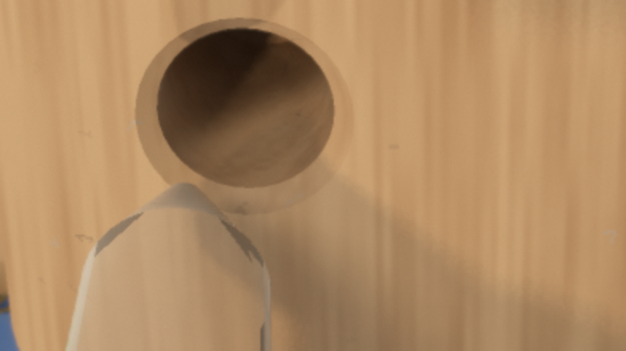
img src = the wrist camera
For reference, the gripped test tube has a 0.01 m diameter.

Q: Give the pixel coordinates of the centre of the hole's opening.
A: [243, 118]

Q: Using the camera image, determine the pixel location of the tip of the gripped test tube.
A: [183, 201]

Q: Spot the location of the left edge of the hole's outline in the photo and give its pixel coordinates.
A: [155, 102]

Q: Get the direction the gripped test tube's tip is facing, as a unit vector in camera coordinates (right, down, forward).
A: [0.02, -0.31, 0.95]

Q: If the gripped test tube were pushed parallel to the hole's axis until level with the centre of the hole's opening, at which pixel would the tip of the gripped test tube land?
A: [193, 156]

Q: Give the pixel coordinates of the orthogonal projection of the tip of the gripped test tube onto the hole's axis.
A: [237, 162]

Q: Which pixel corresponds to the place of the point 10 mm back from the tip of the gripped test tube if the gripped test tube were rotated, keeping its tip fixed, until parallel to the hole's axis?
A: [162, 303]

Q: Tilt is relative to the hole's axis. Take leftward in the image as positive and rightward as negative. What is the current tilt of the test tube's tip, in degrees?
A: 4°

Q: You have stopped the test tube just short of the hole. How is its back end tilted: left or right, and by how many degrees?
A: Right, 4°

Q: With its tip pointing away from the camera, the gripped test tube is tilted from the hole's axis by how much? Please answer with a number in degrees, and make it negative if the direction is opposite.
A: 1

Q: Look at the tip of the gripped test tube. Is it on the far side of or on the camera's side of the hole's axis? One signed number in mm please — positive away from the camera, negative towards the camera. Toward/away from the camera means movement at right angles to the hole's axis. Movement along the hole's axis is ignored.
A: 3.2

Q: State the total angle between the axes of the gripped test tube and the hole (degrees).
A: 4°
